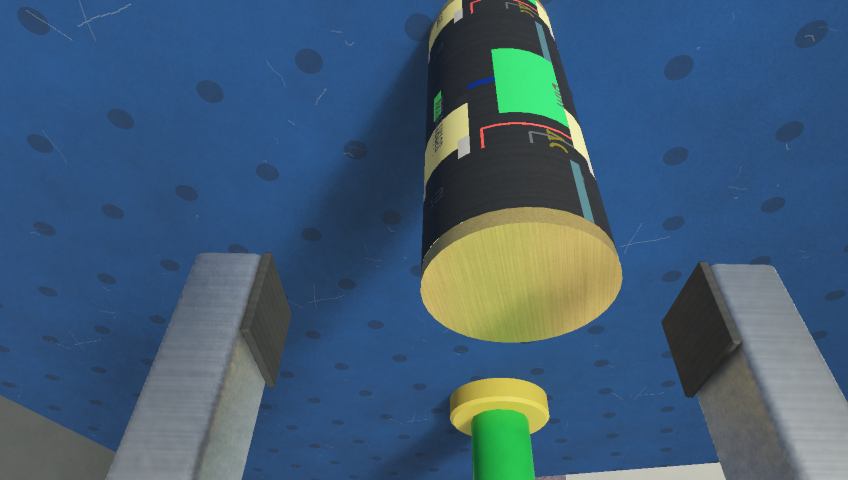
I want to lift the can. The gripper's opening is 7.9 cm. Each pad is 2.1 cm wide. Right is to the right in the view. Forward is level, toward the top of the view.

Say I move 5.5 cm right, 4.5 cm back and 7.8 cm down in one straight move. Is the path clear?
No
